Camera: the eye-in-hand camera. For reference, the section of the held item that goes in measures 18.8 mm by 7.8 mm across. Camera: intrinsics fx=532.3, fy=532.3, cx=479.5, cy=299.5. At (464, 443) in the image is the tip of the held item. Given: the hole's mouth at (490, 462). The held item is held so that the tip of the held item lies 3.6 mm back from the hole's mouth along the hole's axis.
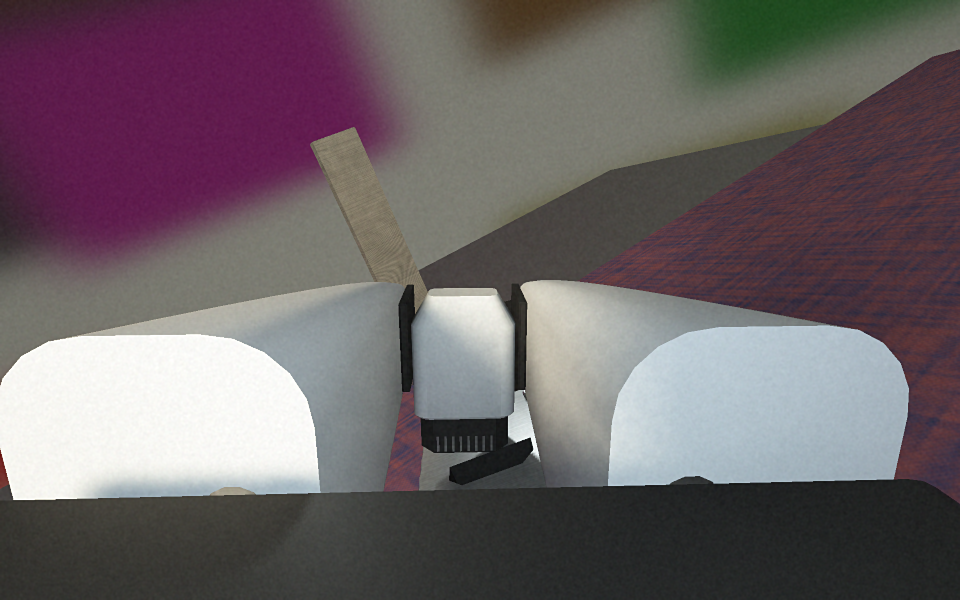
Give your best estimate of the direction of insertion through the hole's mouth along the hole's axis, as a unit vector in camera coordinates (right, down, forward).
[0.37, 0.89, 0.28]

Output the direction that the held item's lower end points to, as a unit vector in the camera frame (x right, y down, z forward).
[0.00, 0.97, 0.25]

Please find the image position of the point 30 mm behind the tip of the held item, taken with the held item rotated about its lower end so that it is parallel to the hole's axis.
(409, 324)

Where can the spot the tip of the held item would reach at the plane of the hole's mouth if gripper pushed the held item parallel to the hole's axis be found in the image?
(470, 456)

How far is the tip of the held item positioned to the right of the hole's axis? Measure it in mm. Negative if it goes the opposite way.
-3.4

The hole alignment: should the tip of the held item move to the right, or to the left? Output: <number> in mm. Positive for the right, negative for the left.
3.4

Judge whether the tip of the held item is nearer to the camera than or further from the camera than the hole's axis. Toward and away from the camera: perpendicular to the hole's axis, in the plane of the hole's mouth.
further
